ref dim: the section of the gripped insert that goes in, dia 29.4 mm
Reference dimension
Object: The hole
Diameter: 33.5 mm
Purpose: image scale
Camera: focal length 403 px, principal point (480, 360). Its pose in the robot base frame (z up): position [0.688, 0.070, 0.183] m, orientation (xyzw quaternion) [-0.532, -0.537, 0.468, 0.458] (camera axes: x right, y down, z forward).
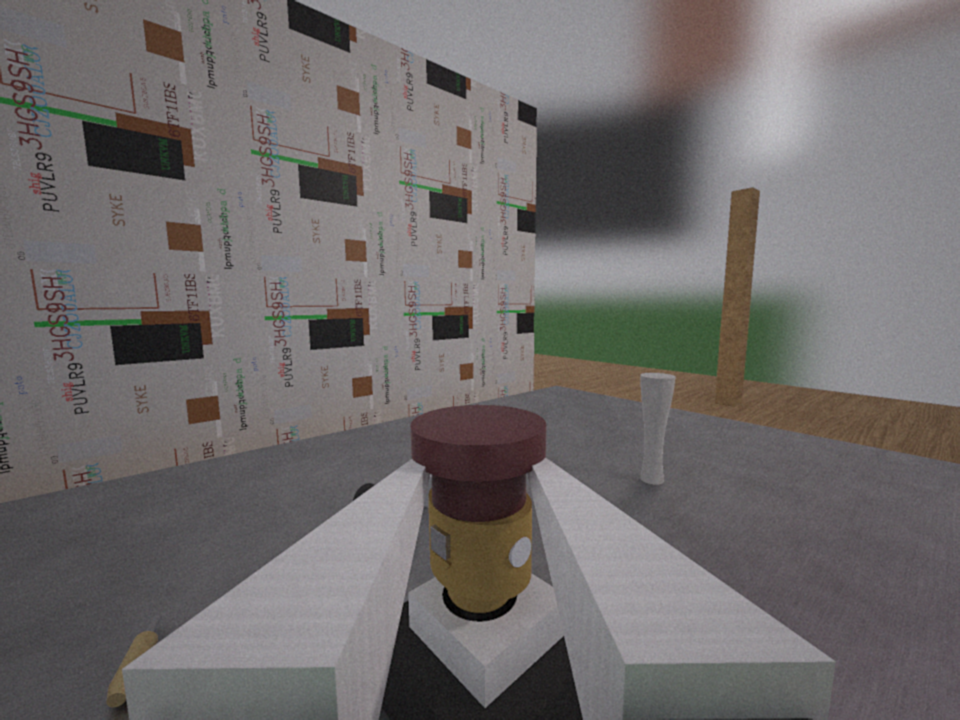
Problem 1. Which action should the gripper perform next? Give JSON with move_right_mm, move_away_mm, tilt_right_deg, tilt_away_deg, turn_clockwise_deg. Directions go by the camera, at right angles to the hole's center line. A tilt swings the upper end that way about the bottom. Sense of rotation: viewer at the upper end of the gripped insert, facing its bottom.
{"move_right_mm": 0.0, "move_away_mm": 0.0, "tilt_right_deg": 0, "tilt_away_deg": 0, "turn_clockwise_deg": 0}
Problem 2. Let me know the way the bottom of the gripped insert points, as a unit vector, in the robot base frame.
[0.00, 0.00, -1.00]
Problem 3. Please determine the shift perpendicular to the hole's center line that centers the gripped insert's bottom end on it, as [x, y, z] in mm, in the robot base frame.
[0.0, 0.0, 0.0]
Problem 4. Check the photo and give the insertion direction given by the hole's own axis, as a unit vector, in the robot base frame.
[0.00, 0.00, -1.00]
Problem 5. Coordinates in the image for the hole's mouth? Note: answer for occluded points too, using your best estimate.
(479, 592)
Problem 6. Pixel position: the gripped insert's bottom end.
(479, 589)
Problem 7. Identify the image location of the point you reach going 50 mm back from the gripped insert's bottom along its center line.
(479, 486)
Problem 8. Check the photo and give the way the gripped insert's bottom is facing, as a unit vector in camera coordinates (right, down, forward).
[0.01, 0.99, 0.14]
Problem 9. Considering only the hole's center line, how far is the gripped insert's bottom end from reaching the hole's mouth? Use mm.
1.5 mm
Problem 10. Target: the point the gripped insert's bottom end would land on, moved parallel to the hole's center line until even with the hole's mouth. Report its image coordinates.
(479, 592)
